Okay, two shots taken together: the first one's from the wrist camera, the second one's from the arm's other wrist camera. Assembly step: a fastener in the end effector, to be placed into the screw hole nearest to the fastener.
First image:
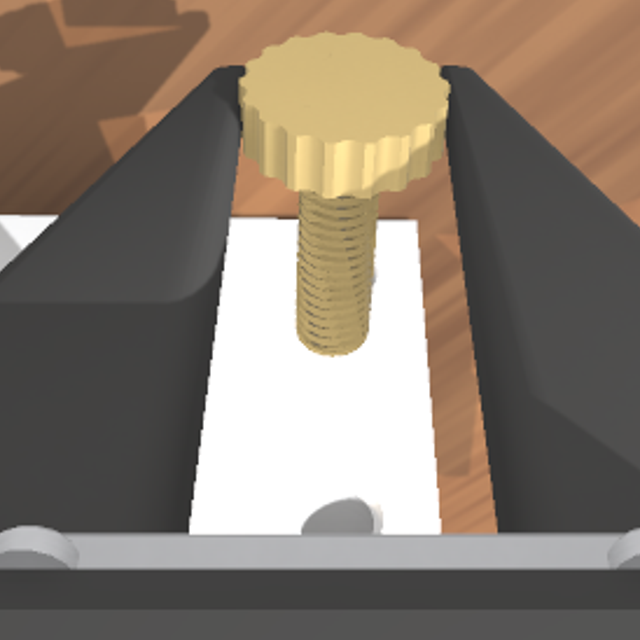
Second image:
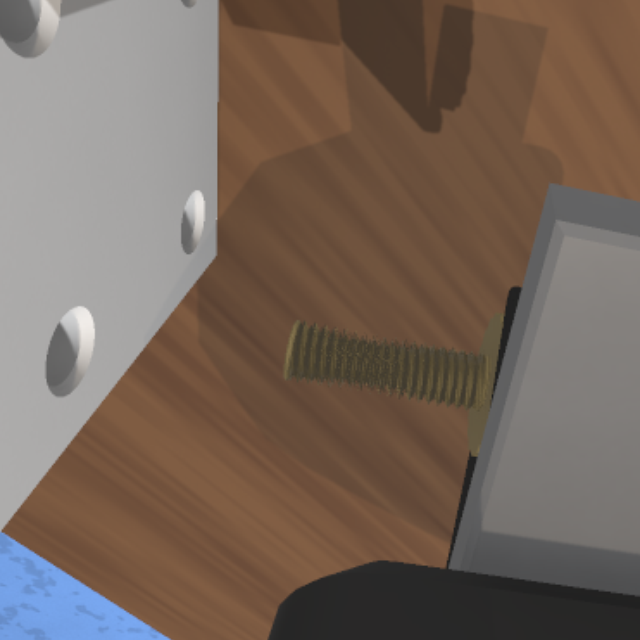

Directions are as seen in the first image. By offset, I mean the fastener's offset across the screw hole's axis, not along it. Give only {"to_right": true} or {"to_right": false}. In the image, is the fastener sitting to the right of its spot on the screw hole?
{"to_right": false}
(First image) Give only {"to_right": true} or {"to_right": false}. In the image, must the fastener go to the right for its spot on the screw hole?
{"to_right": true}
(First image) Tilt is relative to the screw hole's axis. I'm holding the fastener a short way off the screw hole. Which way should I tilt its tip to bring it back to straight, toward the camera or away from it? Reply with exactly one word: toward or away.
away
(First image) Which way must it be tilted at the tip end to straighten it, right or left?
right
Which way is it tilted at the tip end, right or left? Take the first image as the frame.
left
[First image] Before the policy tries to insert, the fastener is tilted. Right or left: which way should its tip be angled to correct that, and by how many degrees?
Right, 2 degrees
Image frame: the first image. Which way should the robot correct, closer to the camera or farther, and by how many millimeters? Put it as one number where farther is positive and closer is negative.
-8.0 mm
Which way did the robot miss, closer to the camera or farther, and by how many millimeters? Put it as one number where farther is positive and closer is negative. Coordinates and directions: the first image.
+8.0 mm
